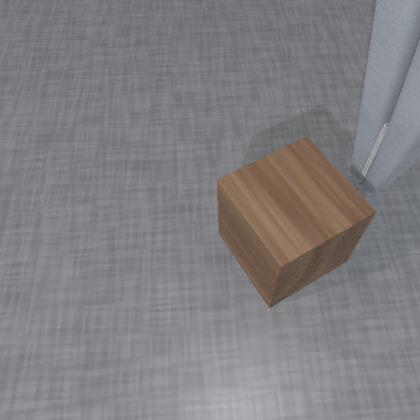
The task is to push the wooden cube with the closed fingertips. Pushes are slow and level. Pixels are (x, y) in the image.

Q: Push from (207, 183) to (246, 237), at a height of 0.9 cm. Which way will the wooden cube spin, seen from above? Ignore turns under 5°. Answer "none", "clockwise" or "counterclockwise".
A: counterclockwise

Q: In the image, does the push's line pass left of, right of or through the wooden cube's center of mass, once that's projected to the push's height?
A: Left of it

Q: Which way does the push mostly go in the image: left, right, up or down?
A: down
